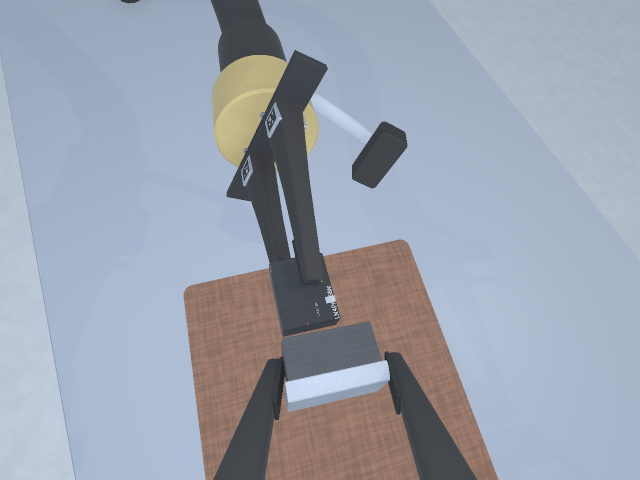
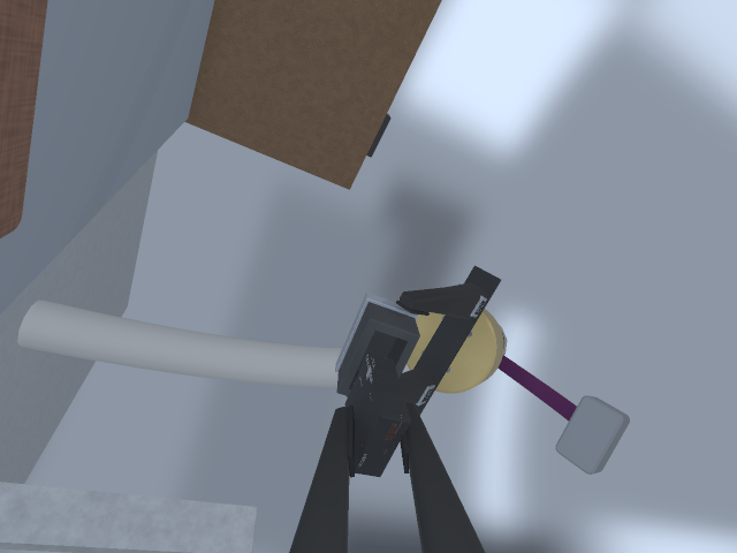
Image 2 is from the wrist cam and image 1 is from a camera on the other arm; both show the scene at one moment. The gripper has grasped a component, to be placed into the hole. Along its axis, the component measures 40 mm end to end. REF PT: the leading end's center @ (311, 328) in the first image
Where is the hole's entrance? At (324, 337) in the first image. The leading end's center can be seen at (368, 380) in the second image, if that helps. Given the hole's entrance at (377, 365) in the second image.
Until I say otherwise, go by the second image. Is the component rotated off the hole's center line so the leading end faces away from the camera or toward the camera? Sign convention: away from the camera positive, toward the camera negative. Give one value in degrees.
-5

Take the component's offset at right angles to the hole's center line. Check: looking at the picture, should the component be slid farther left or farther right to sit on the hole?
Farther right

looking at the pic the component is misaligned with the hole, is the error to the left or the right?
to the left

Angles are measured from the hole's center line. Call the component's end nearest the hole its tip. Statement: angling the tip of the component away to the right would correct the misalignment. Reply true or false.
true

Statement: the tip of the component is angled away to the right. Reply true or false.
false

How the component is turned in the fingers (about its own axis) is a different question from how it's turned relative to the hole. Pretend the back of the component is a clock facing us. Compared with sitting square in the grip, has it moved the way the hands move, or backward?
It has moved the way the hands move, 25°.

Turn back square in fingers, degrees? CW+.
-25°

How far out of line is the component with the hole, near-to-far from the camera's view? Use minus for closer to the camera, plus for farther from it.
+3 mm

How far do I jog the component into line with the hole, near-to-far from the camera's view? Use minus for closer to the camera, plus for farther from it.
-3 mm
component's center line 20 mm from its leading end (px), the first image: (302, 293)
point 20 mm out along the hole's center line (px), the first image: (315, 302)
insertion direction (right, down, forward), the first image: [0.22, 0.82, -0.53]
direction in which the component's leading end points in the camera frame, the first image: [0.25, 0.87, -0.42]
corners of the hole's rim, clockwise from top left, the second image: (375, 330), (407, 341), (379, 398), (348, 388)
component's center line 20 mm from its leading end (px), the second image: (373, 411)
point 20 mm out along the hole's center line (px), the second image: (379, 390)
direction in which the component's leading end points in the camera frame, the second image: [-0.12, -0.42, 0.90]
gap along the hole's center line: 7 mm
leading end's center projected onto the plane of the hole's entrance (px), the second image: (367, 371)
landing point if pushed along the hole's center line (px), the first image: (314, 341)
